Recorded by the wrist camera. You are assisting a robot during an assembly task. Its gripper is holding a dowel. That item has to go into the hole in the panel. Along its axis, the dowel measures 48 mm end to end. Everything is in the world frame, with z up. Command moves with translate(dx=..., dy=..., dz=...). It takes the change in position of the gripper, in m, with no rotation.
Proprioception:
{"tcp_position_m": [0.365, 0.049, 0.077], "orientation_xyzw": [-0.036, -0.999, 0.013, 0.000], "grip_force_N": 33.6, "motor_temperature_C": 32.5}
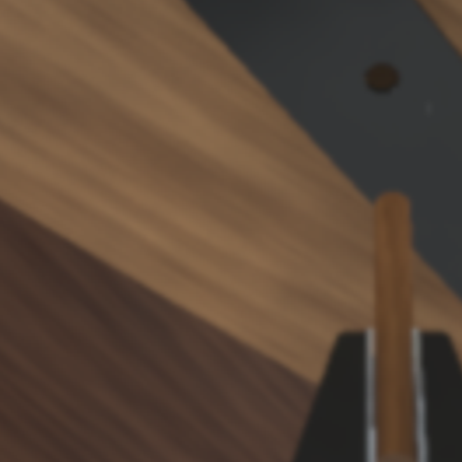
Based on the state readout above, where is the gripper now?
[0.365, 0.049, 0.077]
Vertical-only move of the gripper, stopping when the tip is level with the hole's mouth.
translate(dx=0.000, dy=0.000, dz=-0.037)
